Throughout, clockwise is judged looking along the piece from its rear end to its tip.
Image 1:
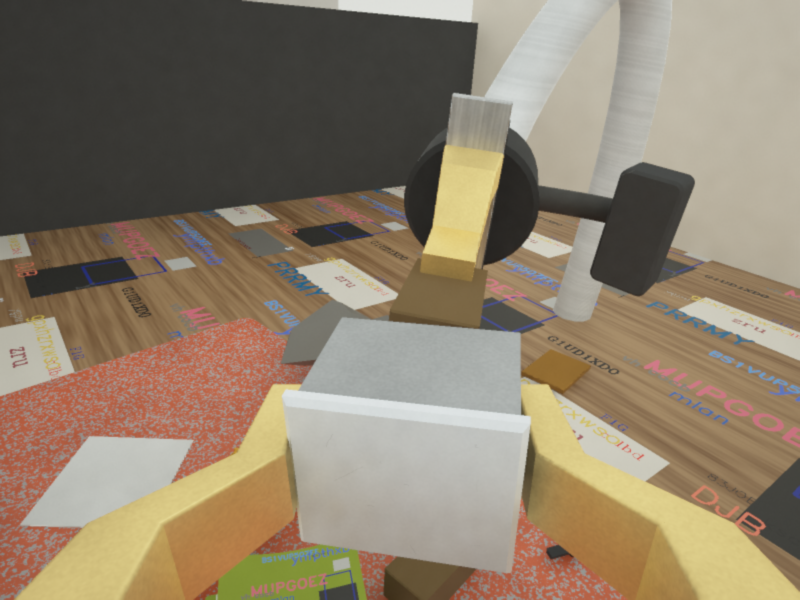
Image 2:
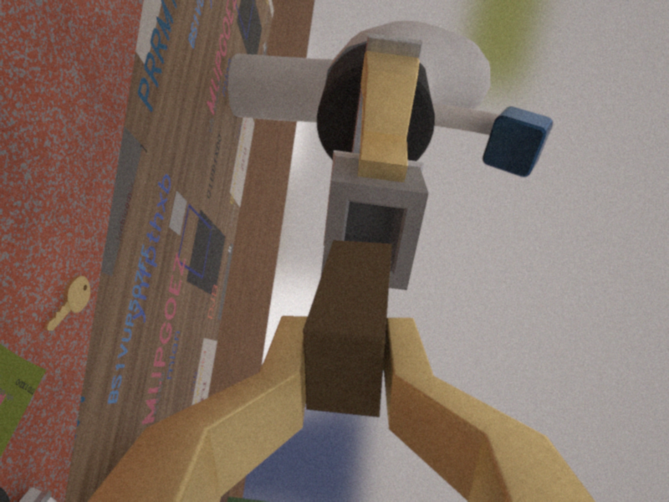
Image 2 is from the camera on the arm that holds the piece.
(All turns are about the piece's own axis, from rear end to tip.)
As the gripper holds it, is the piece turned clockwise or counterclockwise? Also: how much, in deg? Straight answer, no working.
0°
